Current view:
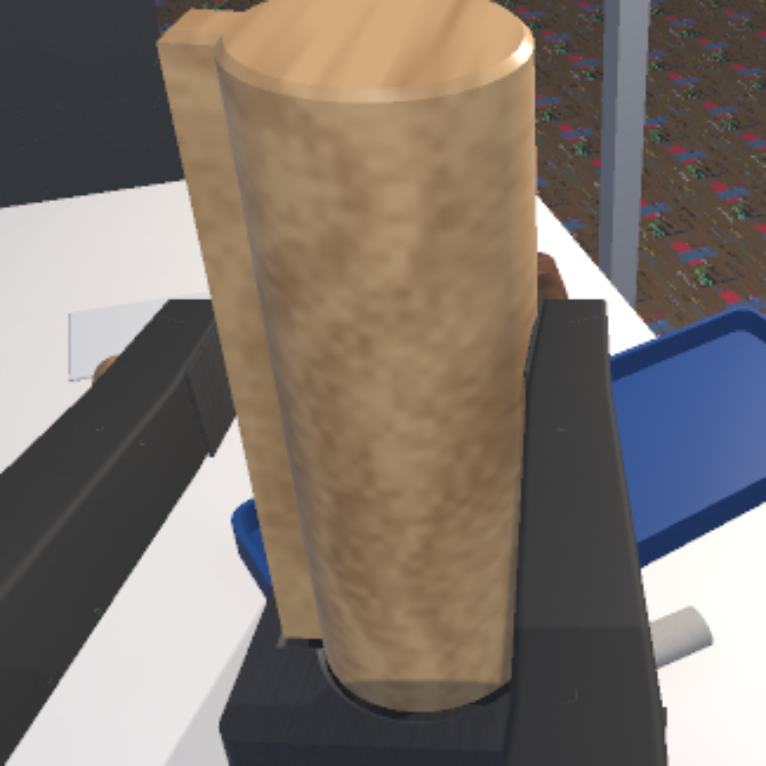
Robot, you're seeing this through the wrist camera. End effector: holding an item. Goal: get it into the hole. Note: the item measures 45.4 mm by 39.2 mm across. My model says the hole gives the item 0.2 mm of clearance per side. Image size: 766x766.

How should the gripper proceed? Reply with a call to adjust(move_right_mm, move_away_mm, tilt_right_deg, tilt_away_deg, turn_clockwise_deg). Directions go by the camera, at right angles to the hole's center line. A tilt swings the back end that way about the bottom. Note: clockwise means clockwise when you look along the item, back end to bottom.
adjust(0.0, 0.0, 0, 0, 0)

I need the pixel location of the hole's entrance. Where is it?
(435, 626)

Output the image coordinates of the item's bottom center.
(435, 625)

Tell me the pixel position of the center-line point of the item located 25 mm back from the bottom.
(425, 527)

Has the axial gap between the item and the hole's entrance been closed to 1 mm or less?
Yes

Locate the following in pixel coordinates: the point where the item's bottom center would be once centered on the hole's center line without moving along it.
(435, 625)

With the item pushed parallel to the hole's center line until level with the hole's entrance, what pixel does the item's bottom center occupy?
(435, 626)
